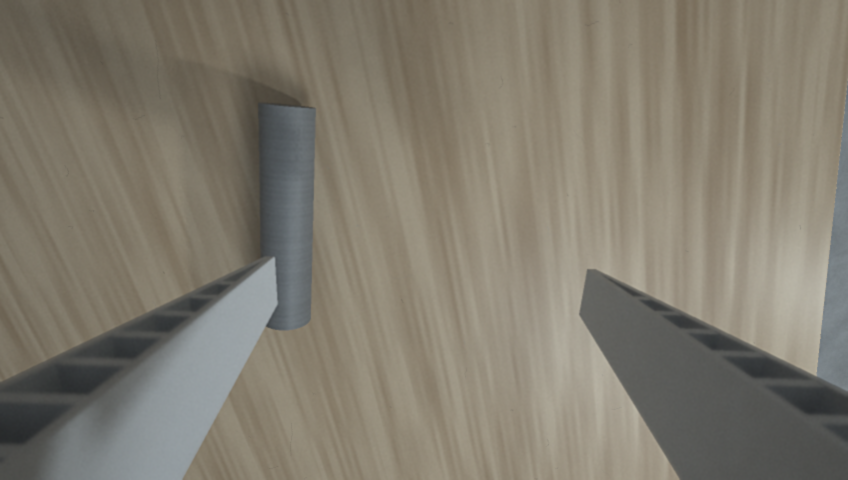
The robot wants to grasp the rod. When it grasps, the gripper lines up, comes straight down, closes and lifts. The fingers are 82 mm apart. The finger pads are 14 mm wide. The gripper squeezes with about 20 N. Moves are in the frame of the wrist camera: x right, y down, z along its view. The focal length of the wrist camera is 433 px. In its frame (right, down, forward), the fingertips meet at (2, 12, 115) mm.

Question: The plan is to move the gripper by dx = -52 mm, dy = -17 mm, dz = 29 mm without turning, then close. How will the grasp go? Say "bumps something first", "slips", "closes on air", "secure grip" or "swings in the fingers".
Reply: closes on air
